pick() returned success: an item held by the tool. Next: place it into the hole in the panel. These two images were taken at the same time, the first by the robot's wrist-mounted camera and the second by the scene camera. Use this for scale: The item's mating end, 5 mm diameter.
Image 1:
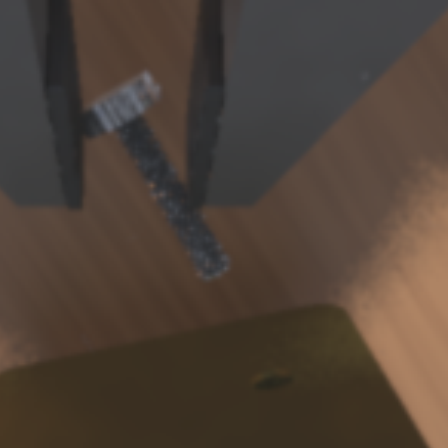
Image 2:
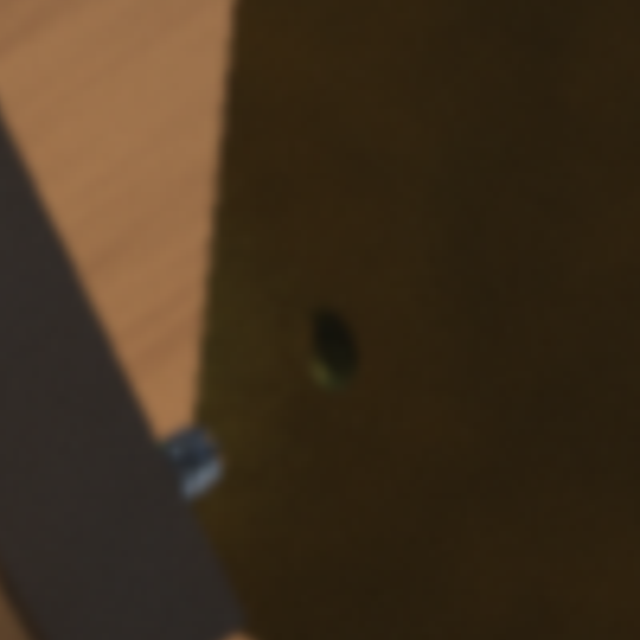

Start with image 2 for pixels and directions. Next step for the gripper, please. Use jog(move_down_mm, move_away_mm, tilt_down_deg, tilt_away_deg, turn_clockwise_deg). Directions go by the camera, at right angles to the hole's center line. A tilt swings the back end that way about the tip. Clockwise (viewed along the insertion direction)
jog(-4.7, 2.5, -11, 14, 0)
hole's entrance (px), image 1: (272, 379)
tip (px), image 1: (216, 271)
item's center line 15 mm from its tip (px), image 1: (163, 180)
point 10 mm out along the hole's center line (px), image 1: (260, 315)
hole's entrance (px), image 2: (329, 347)
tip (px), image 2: (196, 454)
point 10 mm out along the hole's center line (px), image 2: (230, 379)
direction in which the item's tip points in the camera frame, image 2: [0.60, -0.43, 0.67]
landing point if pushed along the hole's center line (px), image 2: (365, 399)
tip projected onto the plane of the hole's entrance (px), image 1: (238, 380)
